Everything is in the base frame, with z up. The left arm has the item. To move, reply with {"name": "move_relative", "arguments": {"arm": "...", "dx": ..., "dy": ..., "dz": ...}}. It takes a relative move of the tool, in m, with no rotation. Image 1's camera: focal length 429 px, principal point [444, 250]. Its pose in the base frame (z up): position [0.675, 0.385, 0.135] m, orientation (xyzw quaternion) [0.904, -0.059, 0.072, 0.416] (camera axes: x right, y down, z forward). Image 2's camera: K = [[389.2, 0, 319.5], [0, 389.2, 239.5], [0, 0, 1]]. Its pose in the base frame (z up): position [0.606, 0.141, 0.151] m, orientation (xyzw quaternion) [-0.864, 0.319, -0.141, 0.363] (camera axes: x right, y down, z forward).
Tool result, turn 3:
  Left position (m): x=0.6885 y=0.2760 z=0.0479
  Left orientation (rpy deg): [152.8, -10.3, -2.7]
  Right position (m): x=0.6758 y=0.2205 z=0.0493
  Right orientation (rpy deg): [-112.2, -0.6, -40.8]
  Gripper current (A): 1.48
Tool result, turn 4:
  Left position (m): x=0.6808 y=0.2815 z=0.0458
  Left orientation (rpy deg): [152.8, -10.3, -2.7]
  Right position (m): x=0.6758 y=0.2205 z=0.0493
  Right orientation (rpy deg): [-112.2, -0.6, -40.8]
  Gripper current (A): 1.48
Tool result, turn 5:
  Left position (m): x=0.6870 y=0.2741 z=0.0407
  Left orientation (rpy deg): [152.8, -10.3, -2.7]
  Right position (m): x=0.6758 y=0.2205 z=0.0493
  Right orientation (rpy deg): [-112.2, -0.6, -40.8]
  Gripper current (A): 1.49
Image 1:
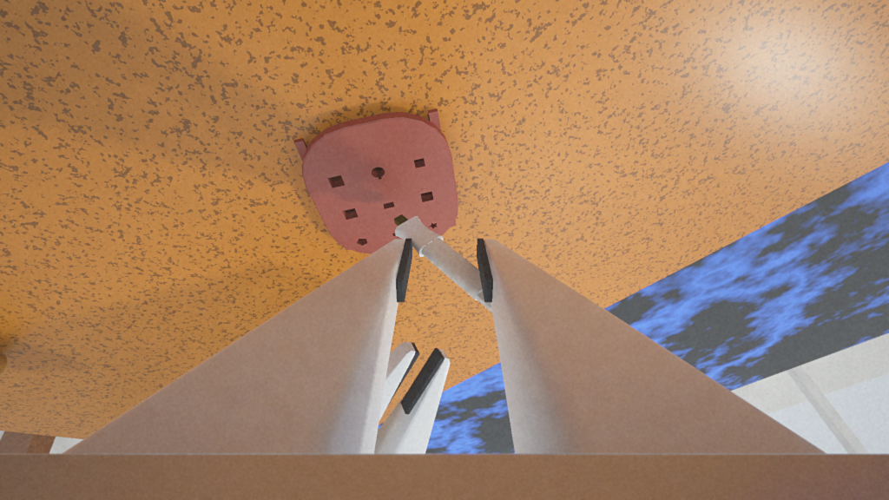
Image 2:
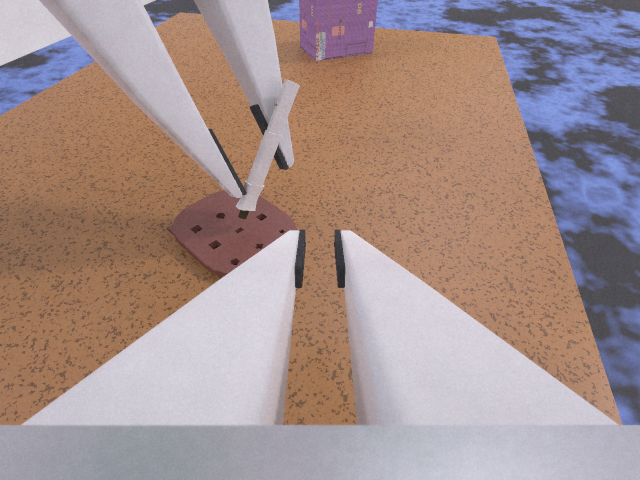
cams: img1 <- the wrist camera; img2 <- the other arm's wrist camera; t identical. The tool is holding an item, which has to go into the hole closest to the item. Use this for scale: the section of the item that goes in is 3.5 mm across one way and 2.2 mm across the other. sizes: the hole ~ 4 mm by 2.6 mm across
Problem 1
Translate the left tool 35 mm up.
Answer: {"name": "move_relative", "arguments": {"arm": "left", "dx": 0.0000, "dy": 0.0000, "dz": 0.0350}}
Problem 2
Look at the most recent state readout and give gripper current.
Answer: 1.49 A
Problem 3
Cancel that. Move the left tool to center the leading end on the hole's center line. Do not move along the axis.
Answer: {"name": "move_relative", "arguments": {"arm": "left", "dx": -0.0026, "dy": 0.0004, "dz": 0.0000}}
